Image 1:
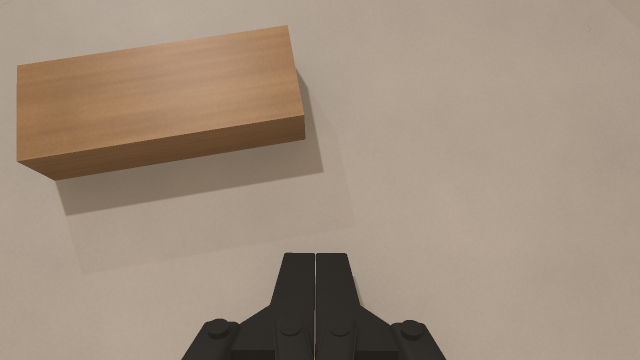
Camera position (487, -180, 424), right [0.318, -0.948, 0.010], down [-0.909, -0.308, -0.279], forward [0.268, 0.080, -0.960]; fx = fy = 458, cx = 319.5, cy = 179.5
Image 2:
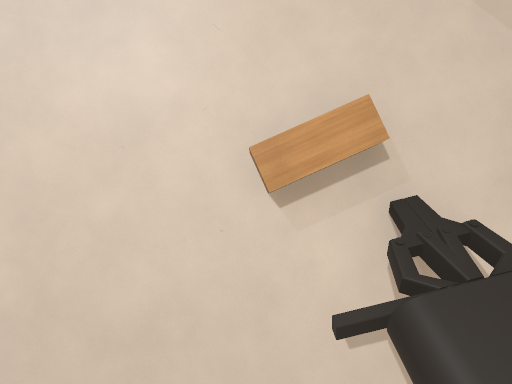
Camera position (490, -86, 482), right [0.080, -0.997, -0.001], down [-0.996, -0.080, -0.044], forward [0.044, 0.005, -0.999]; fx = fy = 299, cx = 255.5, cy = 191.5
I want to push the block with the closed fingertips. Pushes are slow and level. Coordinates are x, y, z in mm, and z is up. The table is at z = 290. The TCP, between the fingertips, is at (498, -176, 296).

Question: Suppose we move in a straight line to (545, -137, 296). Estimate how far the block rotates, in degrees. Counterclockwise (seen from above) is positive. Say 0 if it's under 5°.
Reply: 28

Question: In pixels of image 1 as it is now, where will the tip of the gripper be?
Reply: (244, 83)

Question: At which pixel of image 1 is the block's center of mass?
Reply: (168, 104)

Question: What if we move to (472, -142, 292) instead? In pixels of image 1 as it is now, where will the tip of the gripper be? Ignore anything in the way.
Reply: (166, 318)
